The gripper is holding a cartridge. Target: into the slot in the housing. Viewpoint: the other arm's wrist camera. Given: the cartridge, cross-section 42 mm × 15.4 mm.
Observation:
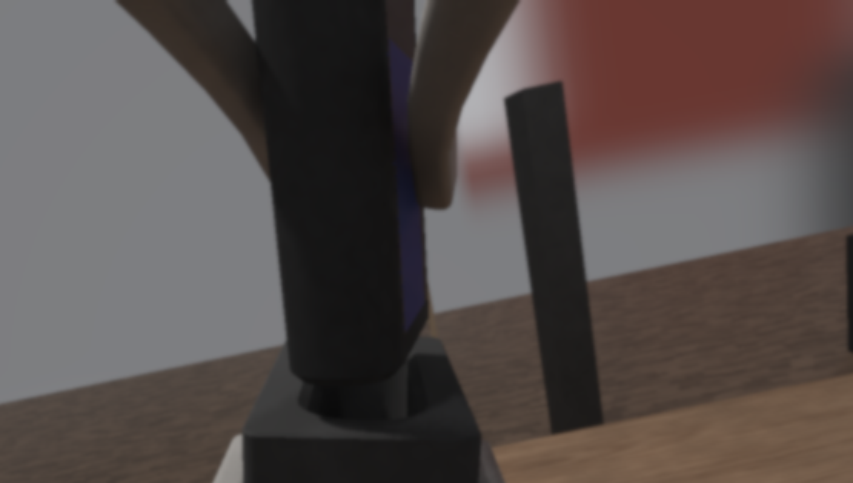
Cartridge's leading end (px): (368, 347)
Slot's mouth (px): (363, 373)
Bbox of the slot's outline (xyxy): [308, 343, 418, 416]
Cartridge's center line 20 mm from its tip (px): (359, 214)
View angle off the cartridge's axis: 76 deg
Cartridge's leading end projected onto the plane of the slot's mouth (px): (368, 383)

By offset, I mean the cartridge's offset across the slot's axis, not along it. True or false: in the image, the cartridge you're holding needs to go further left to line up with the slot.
True

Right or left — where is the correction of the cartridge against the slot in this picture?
Left

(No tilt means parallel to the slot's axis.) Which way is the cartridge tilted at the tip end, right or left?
Right

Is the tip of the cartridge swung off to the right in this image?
Yes.

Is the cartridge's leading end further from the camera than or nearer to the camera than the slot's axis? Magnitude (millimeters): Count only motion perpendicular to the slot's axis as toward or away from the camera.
6 mm nearer

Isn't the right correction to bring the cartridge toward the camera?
No

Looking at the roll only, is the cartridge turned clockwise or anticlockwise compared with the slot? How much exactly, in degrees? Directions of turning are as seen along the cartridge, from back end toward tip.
11 deg clockwise

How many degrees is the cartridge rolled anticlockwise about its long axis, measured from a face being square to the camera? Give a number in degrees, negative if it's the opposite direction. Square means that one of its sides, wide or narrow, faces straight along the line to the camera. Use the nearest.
-12
